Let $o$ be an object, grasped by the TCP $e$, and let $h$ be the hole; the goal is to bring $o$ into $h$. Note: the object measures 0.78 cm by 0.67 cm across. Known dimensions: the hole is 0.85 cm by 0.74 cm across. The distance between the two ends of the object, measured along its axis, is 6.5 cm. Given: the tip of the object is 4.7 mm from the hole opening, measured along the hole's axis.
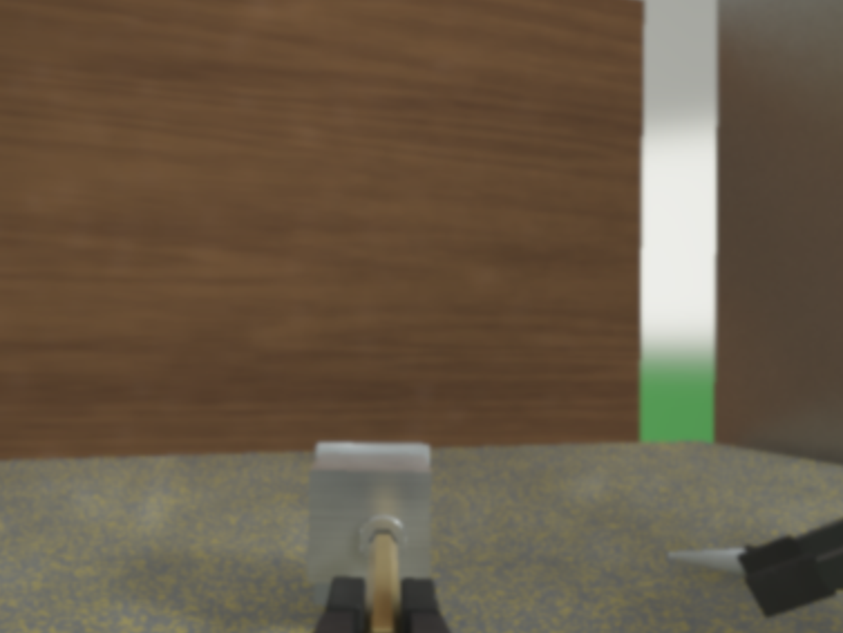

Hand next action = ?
It's lined up and straight, so guide it straight in.

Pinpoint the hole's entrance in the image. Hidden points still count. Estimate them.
[382, 540]

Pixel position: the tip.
[383, 545]

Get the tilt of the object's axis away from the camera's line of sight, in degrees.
17

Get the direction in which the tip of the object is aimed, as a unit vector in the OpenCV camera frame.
[0.01, 0.01, 1.00]

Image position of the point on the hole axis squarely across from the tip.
[382, 545]

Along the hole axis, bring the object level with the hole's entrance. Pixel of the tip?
[383, 540]
